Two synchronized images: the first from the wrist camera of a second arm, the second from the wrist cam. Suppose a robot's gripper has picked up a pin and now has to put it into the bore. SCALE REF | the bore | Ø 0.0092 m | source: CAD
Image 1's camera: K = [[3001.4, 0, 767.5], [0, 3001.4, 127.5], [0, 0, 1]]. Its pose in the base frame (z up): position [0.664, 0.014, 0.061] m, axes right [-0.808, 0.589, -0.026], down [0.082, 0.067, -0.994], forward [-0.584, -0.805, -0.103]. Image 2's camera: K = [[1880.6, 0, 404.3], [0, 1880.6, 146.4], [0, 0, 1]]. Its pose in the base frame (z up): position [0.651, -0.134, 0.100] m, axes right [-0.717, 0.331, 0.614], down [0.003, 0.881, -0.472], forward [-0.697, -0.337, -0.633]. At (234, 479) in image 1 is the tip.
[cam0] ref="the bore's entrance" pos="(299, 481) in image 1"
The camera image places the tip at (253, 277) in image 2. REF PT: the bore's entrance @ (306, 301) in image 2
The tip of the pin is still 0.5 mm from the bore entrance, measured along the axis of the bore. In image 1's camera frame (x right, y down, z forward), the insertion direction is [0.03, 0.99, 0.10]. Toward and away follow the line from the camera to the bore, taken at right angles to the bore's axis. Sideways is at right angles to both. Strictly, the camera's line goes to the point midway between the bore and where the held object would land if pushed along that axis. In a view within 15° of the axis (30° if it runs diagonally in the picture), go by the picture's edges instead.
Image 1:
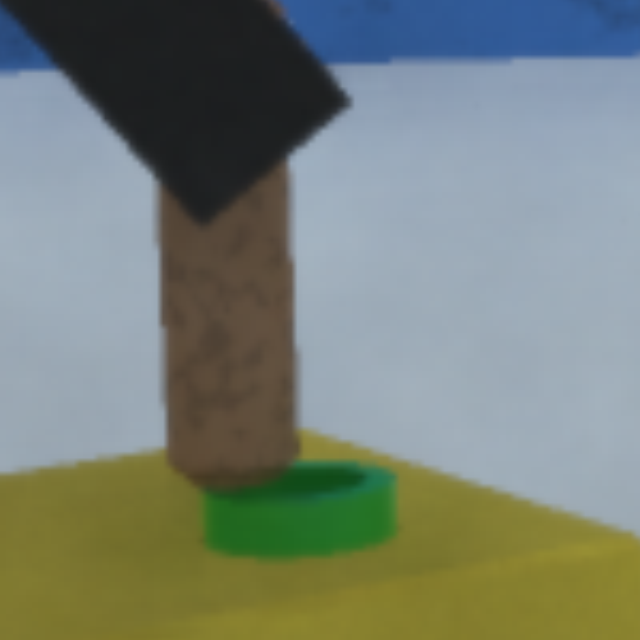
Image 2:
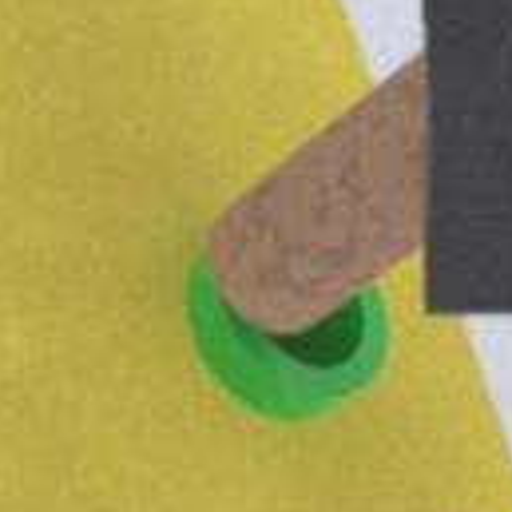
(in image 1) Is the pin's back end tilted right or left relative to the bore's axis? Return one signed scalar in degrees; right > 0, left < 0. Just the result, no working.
0
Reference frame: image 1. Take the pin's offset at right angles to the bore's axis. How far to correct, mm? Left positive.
-4.3 mm
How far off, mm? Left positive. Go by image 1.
4.3 mm
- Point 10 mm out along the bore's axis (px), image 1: (292, 336)
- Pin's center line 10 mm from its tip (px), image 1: (228, 333)
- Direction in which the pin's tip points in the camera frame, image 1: [0.02, 1.00, 0.10]
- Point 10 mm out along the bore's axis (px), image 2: (403, 230)
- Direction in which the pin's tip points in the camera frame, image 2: [-0.62, 0.47, 0.63]
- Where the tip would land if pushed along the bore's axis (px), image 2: (248, 281)
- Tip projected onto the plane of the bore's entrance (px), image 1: (234, 486)
